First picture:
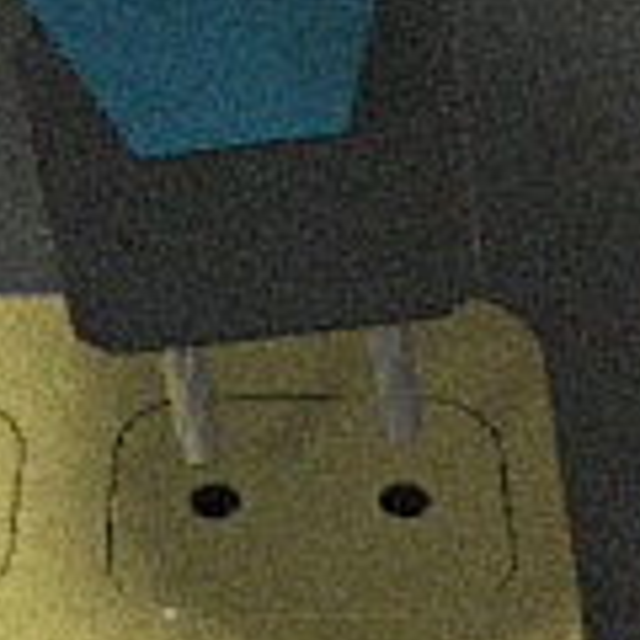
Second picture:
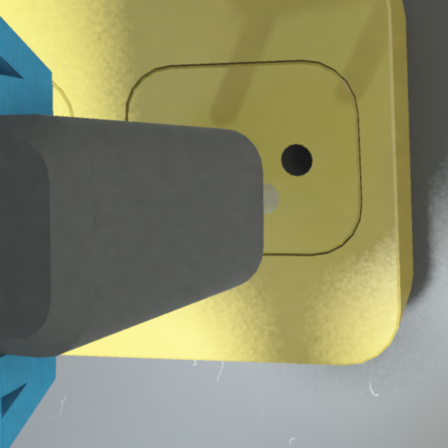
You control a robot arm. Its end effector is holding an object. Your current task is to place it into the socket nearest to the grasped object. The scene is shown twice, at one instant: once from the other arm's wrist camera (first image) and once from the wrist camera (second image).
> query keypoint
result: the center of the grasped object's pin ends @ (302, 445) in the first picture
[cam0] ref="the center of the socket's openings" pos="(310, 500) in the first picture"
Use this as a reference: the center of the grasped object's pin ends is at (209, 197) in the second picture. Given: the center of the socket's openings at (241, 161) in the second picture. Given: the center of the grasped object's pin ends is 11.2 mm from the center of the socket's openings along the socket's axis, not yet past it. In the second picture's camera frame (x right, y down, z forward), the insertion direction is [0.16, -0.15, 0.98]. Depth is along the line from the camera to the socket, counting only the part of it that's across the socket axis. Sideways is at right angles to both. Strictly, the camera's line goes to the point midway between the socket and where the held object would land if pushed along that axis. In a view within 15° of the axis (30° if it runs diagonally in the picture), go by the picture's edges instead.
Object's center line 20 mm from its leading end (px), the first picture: (273, 264)
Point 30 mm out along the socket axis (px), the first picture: (314, 263)
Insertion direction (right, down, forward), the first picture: [0.02, 0.72, 0.69]
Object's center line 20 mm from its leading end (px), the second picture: (119, 207)
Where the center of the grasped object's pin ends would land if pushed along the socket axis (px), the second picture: (237, 184)
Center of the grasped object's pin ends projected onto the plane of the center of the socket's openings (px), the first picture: (300, 528)
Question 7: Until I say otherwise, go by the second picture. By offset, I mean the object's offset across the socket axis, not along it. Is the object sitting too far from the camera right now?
Yes
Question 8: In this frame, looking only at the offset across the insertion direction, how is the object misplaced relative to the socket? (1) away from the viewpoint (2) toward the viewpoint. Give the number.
1
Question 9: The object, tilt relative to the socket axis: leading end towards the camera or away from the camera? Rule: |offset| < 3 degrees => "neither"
Towards
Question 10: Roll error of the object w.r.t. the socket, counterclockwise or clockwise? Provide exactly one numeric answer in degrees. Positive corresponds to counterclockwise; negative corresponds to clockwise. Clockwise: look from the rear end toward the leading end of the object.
0
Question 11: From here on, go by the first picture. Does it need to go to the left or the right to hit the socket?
right
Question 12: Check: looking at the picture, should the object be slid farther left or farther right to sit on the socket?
Farther right
